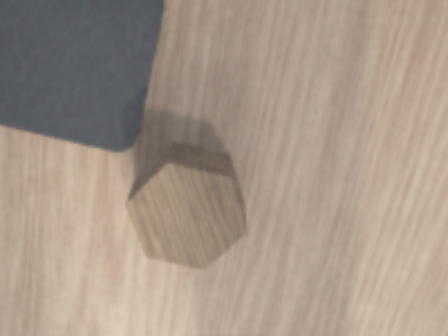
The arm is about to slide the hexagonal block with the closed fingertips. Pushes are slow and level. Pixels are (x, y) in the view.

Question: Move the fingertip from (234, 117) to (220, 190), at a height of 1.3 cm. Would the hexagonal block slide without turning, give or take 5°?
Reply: No
